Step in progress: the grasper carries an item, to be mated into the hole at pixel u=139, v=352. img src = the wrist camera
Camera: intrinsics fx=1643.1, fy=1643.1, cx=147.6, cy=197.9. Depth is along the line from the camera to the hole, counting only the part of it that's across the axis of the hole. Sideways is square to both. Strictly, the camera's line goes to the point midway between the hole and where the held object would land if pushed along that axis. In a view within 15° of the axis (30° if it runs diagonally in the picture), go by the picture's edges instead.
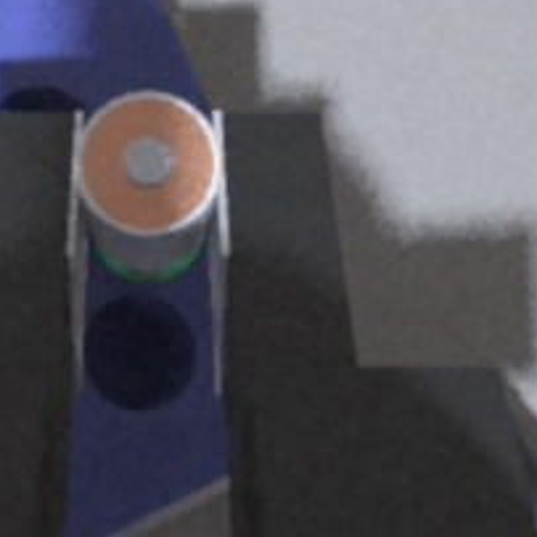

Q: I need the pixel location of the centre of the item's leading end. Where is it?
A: (148, 225)
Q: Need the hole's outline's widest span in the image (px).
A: 118
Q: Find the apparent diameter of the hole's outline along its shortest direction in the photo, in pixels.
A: 113
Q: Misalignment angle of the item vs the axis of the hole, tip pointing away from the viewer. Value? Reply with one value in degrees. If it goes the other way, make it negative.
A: +13.6
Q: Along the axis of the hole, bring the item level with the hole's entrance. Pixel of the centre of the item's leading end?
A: (139, 230)
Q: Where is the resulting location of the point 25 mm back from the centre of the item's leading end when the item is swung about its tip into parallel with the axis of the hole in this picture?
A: (202, 191)
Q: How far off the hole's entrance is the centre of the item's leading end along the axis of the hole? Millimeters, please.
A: Unclear when looking along the axis: about 0 to 13 mm. A side view would settle it.
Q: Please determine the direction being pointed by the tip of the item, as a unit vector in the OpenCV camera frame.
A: [0.00, 0.14, 0.99]
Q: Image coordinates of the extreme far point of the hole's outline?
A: (190, 327)
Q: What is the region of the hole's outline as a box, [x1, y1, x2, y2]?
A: [82, 293, 196, 411]
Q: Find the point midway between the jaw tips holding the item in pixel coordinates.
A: (148, 180)
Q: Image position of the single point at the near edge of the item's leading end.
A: (97, 250)
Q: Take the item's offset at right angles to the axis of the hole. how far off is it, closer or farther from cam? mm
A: farther, 6.9 mm
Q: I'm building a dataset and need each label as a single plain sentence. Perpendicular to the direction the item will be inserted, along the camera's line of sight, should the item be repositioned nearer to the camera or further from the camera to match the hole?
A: It should be repositioned nearer to the camera.
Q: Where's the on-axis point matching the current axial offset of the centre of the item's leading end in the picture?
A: (148, 349)
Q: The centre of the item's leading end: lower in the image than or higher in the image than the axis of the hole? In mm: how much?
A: 14.1 mm higher
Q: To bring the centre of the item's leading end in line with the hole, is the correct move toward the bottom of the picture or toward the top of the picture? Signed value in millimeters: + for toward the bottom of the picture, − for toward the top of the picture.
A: +14.1
